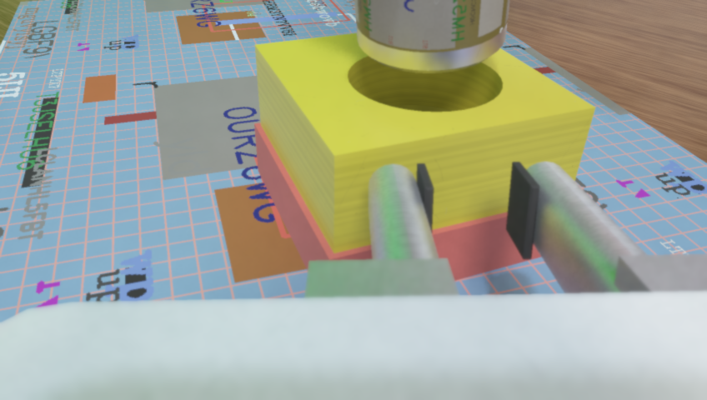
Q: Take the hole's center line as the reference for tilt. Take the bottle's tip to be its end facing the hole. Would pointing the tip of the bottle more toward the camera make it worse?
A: No
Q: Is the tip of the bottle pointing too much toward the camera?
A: No
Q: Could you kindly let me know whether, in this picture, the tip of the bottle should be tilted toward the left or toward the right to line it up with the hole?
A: The tip should be tilted toward the left.
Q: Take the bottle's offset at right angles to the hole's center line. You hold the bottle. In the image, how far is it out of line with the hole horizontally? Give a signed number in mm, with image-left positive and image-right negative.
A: -0.7 mm
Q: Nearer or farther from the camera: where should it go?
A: nearer
